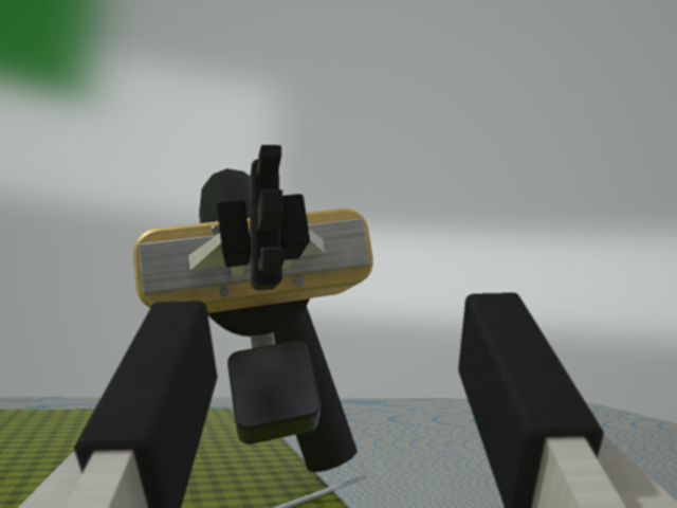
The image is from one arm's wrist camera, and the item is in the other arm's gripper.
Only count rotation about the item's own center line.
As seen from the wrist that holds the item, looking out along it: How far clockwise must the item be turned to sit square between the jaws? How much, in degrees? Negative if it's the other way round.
6.2
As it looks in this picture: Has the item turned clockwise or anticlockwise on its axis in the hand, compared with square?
clockwise
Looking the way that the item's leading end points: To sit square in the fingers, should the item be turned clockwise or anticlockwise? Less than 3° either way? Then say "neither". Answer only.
clockwise
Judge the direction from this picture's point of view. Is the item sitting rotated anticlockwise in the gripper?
no
